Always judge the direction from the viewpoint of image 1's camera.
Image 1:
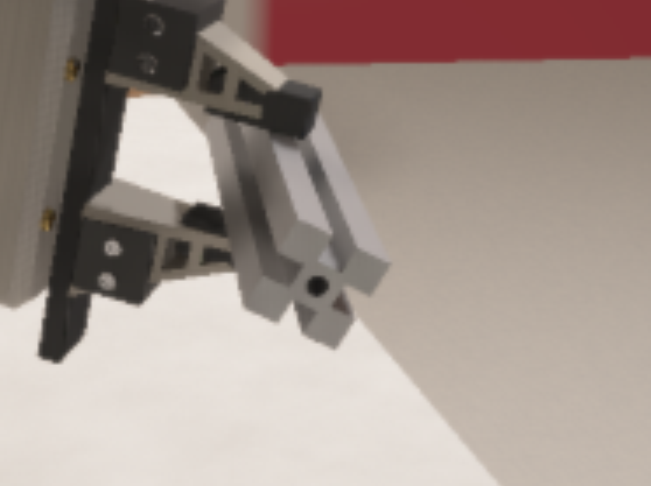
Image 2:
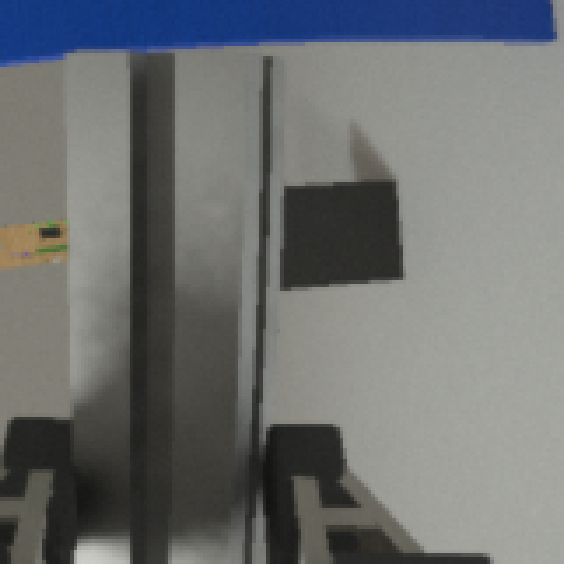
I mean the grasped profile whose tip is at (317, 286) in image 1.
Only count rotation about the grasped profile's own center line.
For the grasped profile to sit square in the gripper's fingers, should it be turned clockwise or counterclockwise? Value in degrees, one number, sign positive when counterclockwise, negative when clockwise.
18

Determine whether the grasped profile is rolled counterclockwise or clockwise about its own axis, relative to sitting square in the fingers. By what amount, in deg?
clockwise, 18°

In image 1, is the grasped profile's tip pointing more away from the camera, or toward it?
toward
